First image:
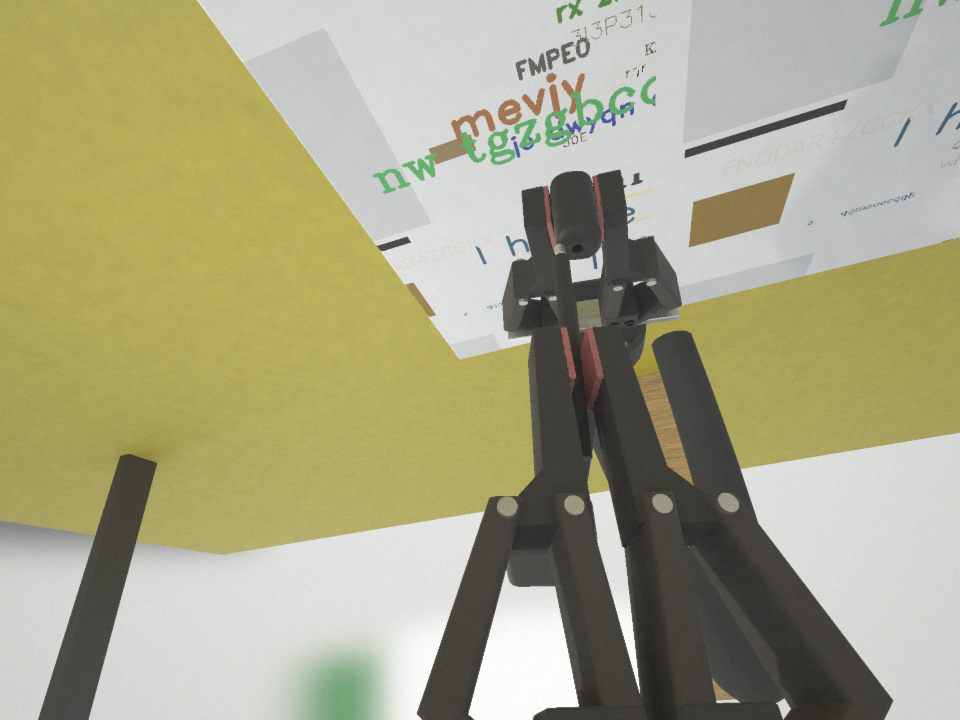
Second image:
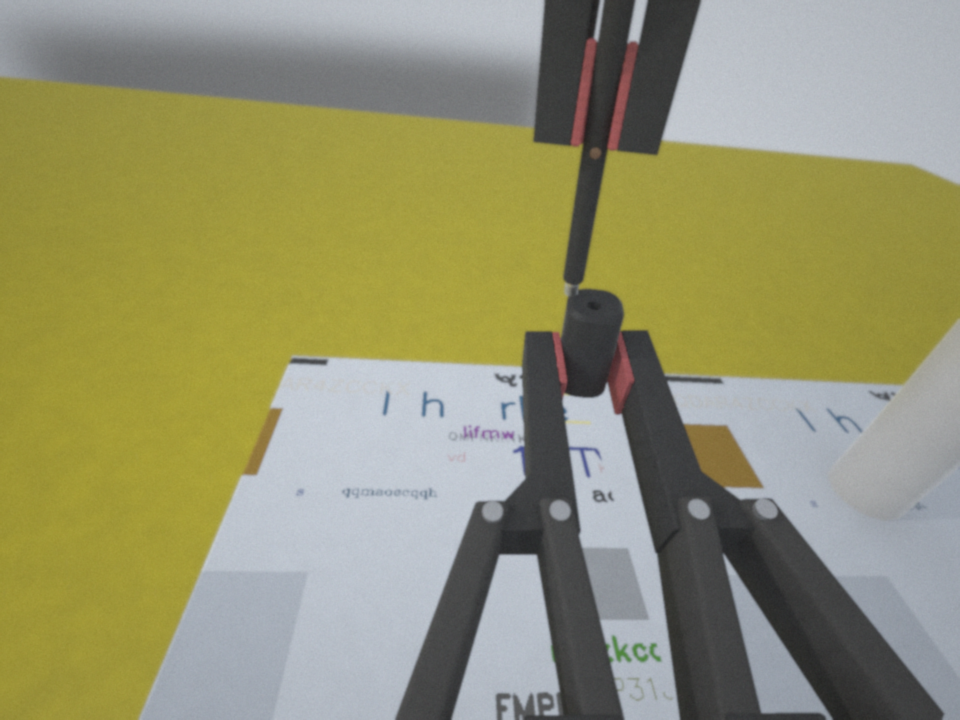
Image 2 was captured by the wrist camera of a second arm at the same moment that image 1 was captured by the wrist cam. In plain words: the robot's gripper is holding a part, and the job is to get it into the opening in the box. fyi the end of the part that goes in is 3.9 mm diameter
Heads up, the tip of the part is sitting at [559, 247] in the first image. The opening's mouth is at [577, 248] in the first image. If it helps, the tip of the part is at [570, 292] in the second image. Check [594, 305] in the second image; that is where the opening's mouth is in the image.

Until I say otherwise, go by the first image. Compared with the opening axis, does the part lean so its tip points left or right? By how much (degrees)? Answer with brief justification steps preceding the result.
Tip at [559, 247]
50 mm back along its center line: [573, 374]
If it were straight, that would be at [575, 368]
The difference has a component of 3.8 px left
At about 3.24 px/mm, that's 3.8 / 3.24 = 1.2 mm
Its back end leans asin(1.2 / 50) = 1° that way, so its tip points right
So: 1° right

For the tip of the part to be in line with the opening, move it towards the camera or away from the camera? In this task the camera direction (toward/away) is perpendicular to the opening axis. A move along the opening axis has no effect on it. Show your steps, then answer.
The first image: tip at [559, 247], opening at [577, 248]
The second image: tip at [570, 292], opening at [594, 305]
Let g be the gap along the axis, d the offset away from the first image's camera, and s the offset to the right in the first image
s ≈ -6.3 mm
In the first image it looks -1.9 mm out along the axis: 0.75 g + 0.66 d + 0.02 s = -1.9
In the second image it looks 2.5 mm out along the axis: 0.85 g - 0.5 d + 0.15 s = 2.5
Solving: g = 1.5 mm, d = -4.4 mm
So: Away

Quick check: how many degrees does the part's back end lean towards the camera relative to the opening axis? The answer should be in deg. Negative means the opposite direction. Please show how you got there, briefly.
If it were straight, the part would be seen about 48° from end-on
It's seen about 53° from end-on
Its back end leans 53 - 48 = 5° away from the camera, so its tip points towards the camera
So: -5
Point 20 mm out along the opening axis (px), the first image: [584, 292]
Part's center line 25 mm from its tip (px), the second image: [584, 212]
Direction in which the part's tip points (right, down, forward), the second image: [0.00, 0.71, 0.70]
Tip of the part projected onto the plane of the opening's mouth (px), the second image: [570, 297]
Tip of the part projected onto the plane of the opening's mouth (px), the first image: [559, 244]

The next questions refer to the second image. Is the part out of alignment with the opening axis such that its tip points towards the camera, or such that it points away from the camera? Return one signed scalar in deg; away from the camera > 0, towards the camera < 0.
+6

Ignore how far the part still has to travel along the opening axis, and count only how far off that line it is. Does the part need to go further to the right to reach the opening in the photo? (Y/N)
Y

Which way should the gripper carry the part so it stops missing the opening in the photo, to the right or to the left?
It should carry it to the right.
